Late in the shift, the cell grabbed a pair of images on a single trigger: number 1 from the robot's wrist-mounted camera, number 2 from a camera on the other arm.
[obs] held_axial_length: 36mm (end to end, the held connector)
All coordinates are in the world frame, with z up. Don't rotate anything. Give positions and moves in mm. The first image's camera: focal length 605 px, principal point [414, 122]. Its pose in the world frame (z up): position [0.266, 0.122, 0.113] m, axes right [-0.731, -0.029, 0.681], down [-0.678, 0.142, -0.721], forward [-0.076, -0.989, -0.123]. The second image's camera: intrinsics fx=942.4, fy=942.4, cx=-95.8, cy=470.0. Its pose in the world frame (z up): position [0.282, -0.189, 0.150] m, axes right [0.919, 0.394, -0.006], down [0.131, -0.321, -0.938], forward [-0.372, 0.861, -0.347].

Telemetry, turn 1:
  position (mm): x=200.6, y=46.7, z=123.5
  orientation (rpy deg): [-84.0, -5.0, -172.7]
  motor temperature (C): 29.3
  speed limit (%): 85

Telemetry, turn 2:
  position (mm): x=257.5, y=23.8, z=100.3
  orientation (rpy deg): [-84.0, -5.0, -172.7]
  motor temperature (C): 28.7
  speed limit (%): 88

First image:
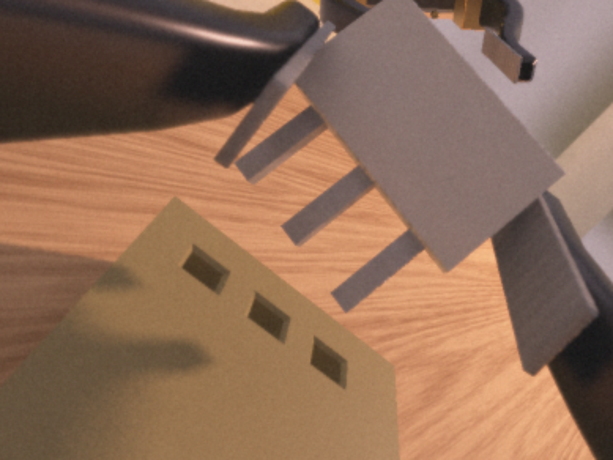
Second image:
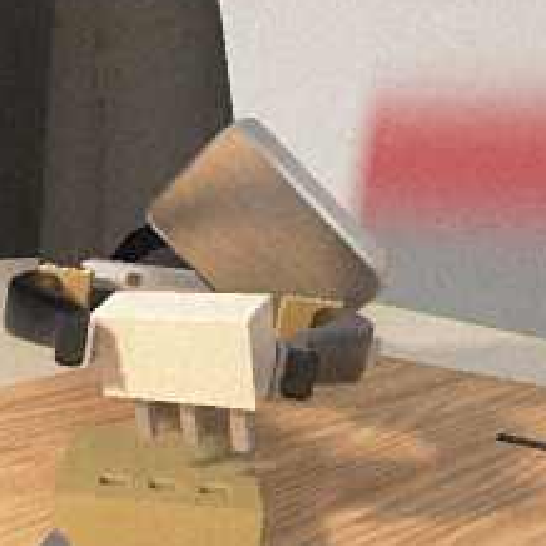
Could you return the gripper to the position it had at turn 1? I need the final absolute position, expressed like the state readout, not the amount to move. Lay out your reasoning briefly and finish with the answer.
Now at x=257.5, y=23.8, z=100.3
Move by x=-56.9, y=22.9, z=23.2
x: 257.5 - 56.9 = 200.6
y: 23.8 + 22.9 = 46.7
z: 100.3 + 23.2 = 123.5
So: x=200.6, y=46.7, z=123.5
